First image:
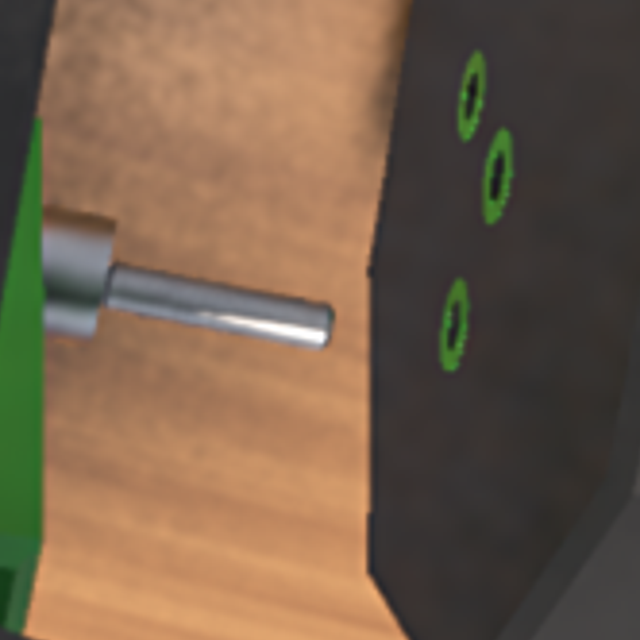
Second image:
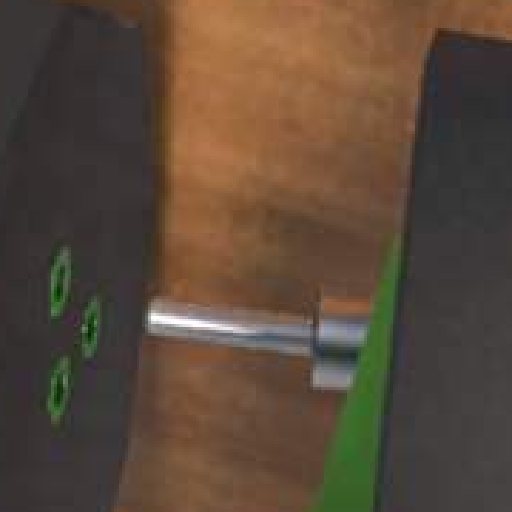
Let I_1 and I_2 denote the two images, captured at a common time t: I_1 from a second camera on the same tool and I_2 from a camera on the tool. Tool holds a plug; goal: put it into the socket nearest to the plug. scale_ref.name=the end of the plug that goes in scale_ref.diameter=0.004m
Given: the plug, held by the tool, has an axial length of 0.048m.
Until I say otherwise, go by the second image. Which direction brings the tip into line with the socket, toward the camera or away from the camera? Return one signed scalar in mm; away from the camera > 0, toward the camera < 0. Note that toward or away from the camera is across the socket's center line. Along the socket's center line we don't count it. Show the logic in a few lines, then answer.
The second image: tip at (147, 314), socket at (60, 282)
The first image: tip at (330, 328), socket at (454, 325)
Let g be the gap along the axis, d the offset away from the second image's camera, and s the offset downward in the second image
s ≈ 1.6 mm
In the second image it looks 9.5 mm out along the axis: 0.97 g + 0.24 d = 9.5
In the first image it looks 1.5 mm across the axis (down is positive): -0.89 d - 0.45 s = 1.5
Solving: g = 10.4 mm, d = -2.5 mm
Answer: 2.5

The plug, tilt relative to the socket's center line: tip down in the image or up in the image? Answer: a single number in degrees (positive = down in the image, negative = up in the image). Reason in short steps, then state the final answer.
Tip at (147, 314)
20 mm back along its center line: (335, 339)
If it were straight, that would be at (334, 346)
The difference has a component of 7.1 px up in the image
At about 9.49 px/mm, that's 7.1 / 9.49 = 0.7 mm
Its tail end leans asin(0.7 / 20) = 2° that way, so its tip points down in the image
Answer: 2

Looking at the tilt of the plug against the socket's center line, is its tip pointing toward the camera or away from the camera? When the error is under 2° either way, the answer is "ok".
toward
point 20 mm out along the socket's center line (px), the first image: (208, 292)
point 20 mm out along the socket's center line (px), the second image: (241, 315)
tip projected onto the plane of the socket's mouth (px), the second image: (52, 295)
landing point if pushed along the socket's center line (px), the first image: (459, 344)
